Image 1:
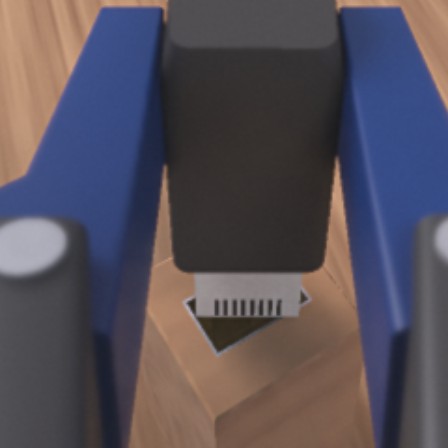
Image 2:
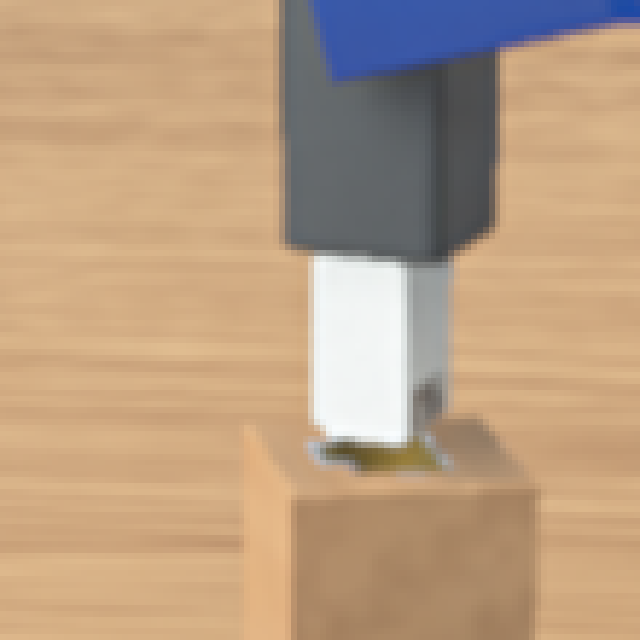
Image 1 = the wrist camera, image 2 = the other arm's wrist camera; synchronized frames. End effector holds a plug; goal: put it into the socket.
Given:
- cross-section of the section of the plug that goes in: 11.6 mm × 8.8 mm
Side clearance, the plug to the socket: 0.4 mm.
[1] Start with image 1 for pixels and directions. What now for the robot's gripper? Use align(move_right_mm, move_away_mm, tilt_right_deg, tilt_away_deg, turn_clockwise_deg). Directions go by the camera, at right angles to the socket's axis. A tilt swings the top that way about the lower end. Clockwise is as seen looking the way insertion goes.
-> align(0.0, 0.0, 0, 0, -32)
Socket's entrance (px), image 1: (247, 301)
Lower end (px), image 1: (247, 291)
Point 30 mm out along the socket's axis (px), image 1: (247, 143)
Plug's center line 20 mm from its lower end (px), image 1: (249, 189)
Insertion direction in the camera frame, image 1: [-0.02, 0.73, 0.68]
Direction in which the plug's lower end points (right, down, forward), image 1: [-0.03, 0.73, 0.68]
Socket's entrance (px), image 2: (389, 451)
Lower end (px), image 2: (389, 424)
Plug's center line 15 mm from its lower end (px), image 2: (390, 240)
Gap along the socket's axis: 0.23 cm
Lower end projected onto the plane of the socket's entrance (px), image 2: (388, 451)
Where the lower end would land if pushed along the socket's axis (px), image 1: (247, 301)
